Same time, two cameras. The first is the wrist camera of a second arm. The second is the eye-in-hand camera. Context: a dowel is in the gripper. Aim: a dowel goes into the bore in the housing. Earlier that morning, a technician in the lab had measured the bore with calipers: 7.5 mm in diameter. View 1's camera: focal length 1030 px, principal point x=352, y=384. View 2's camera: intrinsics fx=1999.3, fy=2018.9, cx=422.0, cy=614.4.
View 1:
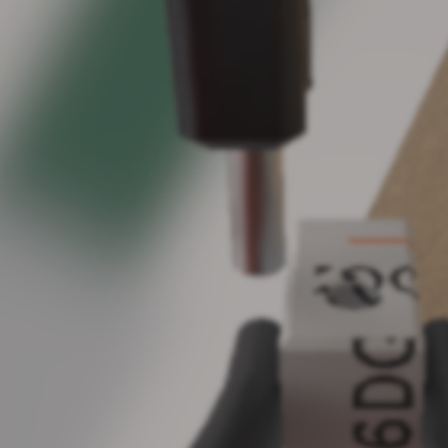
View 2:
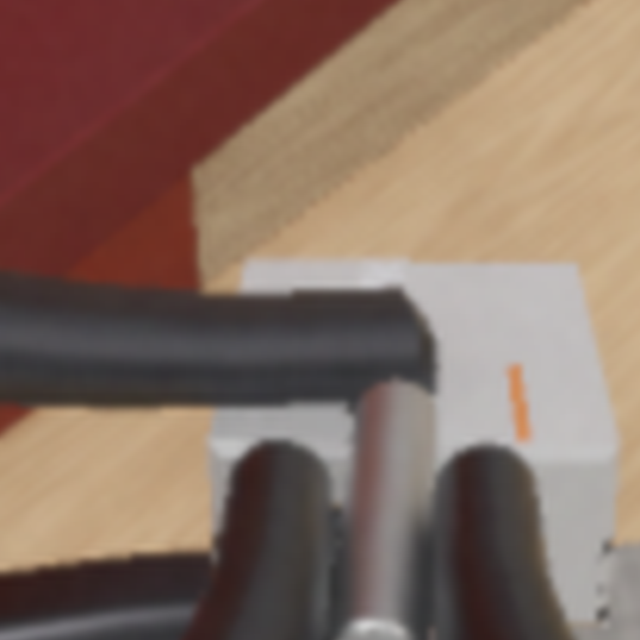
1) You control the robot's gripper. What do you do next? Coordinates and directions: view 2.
Swing the dowel's back end 2.0° right, pivoting on its tip. Move the dowel 3.9 mm left and 12.8 mm farther from the camera. Then slide it straight in.
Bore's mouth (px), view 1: x=354, y=293
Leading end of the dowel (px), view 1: x=259, y=265
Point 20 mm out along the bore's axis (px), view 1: x=354, y=150
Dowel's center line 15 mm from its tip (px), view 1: x=255, y=161
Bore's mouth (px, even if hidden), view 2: x=348, y=544
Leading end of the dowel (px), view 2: x=396, y=419
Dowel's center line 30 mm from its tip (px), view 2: x=381, y=588
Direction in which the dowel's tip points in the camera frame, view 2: [0.03, -0.49, 0.87]
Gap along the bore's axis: 2.0 mm
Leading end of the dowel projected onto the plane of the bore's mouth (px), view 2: x=396, y=409
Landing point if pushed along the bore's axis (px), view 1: x=260, y=278
